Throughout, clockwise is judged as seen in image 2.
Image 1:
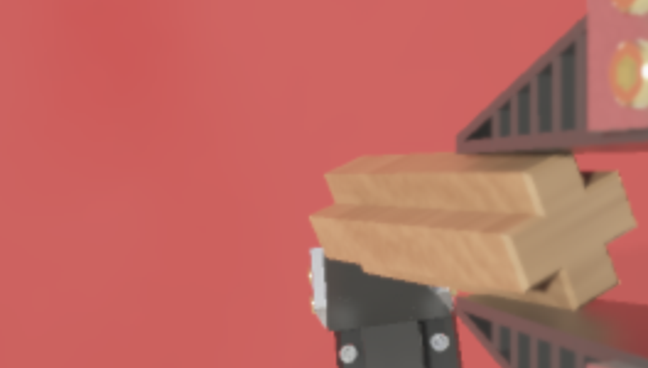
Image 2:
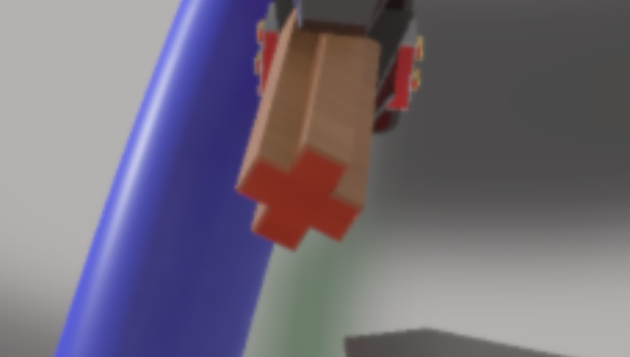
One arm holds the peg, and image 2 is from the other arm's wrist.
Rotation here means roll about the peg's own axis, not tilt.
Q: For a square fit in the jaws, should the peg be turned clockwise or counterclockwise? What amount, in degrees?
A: Counterclockwise, 24 degrees
